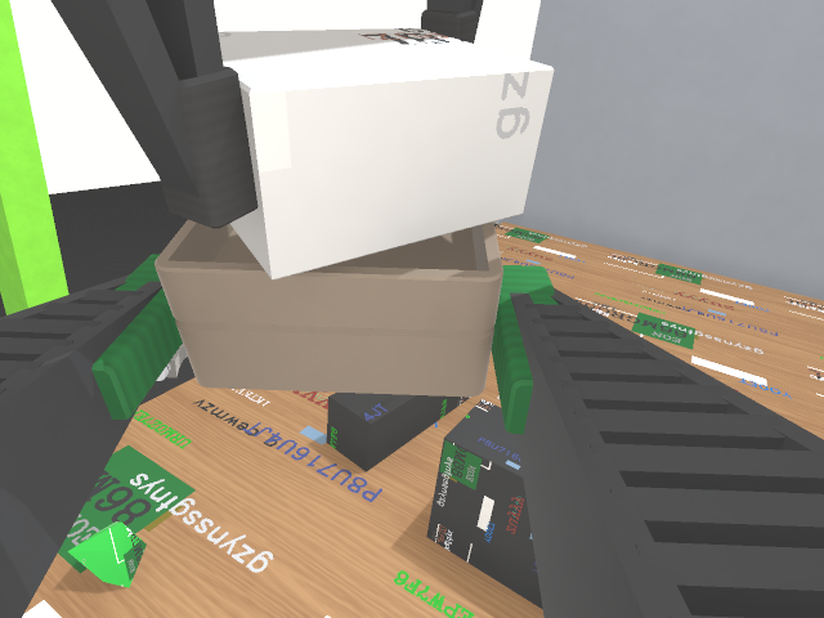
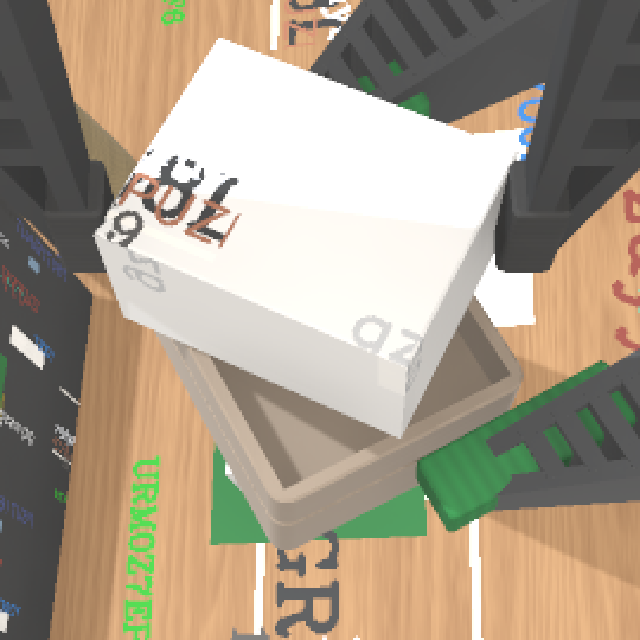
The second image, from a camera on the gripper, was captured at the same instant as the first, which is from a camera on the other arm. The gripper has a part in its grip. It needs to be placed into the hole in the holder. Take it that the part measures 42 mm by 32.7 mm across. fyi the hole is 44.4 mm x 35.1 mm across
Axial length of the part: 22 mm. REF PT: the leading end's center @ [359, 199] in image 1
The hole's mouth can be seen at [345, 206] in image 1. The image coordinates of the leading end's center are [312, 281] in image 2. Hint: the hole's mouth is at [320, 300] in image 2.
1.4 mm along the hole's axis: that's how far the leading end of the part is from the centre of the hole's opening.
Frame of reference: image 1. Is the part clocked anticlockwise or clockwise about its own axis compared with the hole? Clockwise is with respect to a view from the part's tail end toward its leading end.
Anticlockwise

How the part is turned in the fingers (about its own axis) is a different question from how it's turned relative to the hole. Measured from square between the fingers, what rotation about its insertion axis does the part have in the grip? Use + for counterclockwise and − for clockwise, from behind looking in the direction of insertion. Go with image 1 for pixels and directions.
-26.5°

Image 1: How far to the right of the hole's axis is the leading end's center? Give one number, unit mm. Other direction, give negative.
2.4

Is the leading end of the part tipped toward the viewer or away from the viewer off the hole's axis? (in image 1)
Toward

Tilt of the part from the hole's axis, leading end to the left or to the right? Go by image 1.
Left
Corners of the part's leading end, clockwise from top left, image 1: [199, 184], [411, 150], [522, 215], [272, 282]
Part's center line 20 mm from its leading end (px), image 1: [360, 65]
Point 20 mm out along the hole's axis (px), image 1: [335, 76]
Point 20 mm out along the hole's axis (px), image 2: [325, 225]
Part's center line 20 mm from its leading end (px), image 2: [307, 200]
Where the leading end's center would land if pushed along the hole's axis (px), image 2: [312, 286]
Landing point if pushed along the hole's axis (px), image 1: [360, 207]

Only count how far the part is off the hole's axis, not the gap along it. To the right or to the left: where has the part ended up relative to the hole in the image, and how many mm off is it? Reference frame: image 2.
To the left, 1.2 mm

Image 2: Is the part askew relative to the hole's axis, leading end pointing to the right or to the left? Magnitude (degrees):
Right, 3.2°
